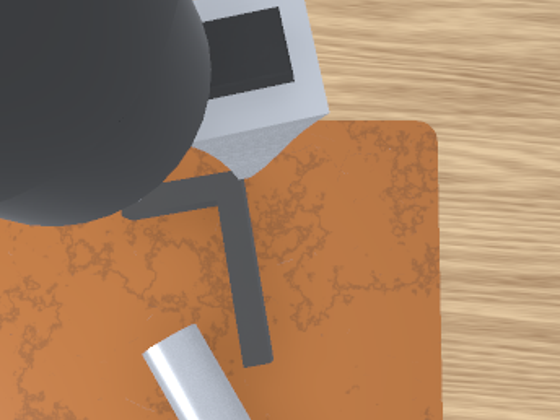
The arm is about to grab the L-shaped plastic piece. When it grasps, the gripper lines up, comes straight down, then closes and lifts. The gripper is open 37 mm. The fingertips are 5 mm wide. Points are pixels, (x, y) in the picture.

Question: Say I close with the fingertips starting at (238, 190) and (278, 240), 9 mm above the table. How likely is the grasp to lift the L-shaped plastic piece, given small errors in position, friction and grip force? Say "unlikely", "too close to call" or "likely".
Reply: unlikely
